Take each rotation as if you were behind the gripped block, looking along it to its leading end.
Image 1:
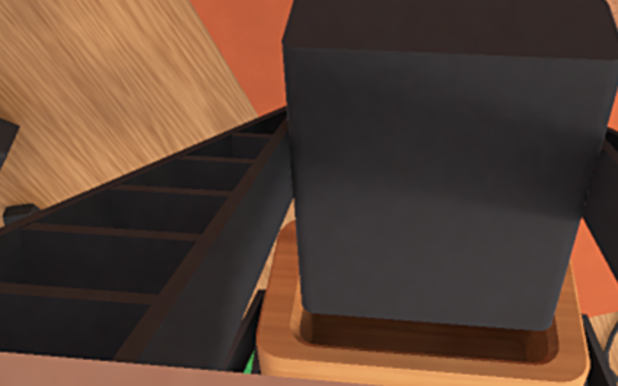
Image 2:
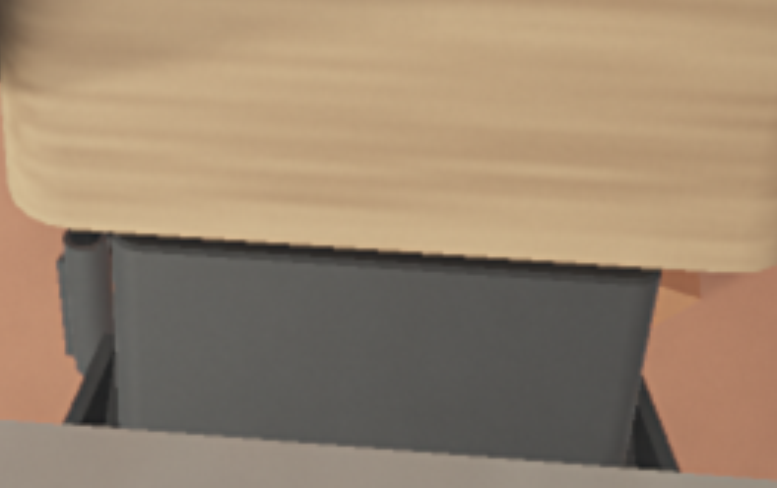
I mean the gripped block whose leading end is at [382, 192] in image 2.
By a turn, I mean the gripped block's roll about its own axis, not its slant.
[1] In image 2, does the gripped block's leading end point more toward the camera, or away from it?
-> Toward

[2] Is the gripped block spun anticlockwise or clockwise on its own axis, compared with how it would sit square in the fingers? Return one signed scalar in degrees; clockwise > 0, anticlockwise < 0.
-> 0.0
